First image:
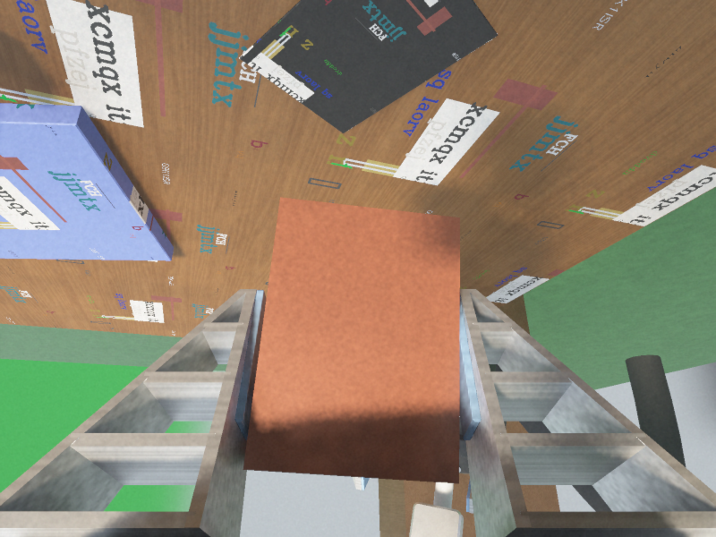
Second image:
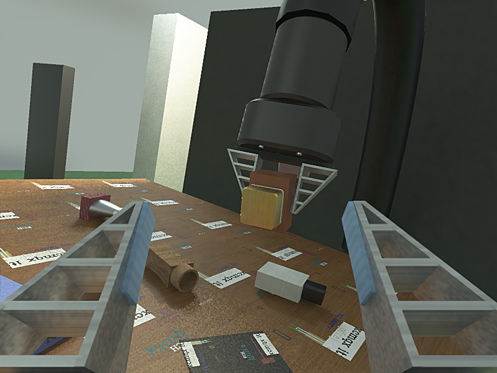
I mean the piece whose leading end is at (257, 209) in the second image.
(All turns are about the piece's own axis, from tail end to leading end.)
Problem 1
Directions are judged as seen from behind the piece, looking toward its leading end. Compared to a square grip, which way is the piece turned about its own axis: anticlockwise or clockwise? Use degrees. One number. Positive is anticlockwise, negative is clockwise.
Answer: -4.1
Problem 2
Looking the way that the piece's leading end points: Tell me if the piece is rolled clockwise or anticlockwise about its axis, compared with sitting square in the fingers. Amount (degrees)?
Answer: clockwise, 4.1°
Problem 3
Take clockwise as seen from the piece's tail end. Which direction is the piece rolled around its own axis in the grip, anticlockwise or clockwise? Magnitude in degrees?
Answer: clockwise, 4.1°
